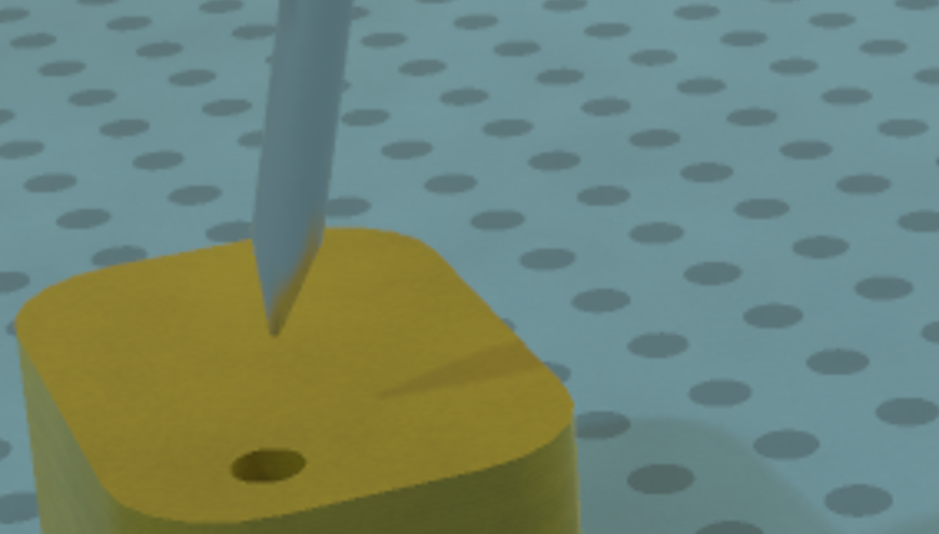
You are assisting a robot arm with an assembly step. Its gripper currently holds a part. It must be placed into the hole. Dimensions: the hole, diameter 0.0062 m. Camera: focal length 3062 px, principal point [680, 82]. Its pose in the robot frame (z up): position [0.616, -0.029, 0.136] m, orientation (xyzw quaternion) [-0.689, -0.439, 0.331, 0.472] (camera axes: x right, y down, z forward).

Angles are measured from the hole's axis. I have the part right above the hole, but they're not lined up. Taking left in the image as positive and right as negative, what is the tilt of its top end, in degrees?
-11°

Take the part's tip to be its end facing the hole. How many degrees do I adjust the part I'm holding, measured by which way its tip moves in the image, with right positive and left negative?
11°

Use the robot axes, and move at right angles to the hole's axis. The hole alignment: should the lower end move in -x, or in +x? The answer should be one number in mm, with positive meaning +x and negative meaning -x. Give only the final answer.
6.0

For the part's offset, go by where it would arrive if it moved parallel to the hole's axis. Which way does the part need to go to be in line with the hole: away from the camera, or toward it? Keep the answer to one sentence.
It needs to go toward the camera.

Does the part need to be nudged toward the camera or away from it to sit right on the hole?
Toward it

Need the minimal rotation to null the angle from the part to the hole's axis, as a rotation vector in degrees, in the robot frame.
[11, -4, 0]

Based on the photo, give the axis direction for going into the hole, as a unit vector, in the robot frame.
[0.00, 0.00, -1.00]

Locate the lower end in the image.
[274, 334]

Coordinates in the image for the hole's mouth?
[268, 465]

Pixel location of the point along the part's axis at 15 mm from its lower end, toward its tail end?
[295, 165]

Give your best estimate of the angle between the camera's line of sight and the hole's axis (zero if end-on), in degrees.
64

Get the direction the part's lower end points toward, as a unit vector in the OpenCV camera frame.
[-0.16, 0.94, 0.31]

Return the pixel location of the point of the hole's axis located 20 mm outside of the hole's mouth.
[246, 237]

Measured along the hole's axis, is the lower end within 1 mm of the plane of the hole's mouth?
no

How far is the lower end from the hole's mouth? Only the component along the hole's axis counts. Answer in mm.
8.6 mm

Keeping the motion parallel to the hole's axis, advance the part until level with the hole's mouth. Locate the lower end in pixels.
[283, 428]

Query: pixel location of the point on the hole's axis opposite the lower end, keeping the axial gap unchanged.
[258, 369]
